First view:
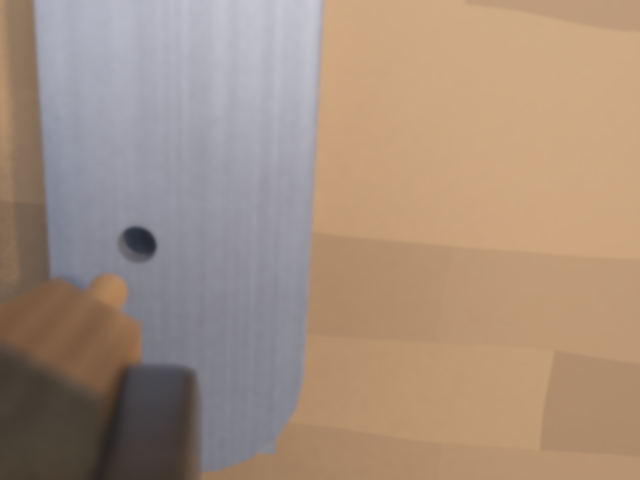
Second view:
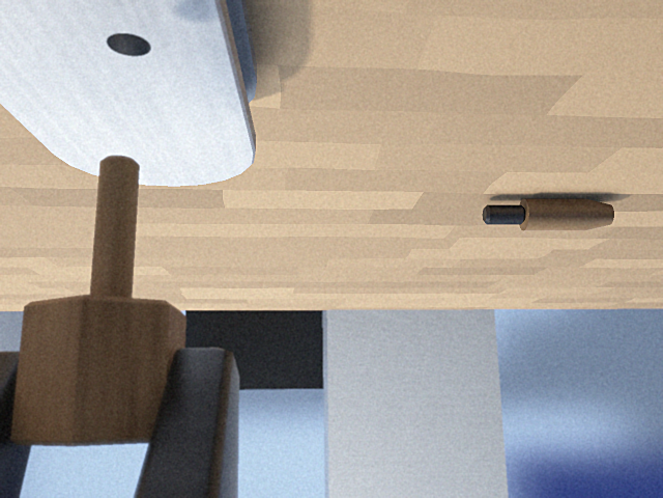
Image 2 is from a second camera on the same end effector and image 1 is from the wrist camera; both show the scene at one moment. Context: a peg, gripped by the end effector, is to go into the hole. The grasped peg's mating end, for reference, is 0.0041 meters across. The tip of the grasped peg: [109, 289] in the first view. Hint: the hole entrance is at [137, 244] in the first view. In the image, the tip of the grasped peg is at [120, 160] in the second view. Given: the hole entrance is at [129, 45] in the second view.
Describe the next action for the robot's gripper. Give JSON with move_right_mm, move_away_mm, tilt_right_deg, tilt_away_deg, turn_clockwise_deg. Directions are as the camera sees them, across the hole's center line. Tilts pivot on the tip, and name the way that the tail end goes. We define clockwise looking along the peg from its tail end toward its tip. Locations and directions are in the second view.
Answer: {"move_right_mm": 0.1, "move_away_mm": 0.2, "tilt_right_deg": 0, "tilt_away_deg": 0, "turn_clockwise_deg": 0}
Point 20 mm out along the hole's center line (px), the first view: [93, 311]
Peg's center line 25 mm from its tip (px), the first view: [27, 414]
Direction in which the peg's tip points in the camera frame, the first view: [0.00, -0.32, 0.95]
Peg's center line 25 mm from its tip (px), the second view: [104, 402]
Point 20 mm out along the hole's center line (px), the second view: [117, 217]
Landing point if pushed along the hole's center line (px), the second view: [128, 43]
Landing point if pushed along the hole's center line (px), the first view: [137, 246]
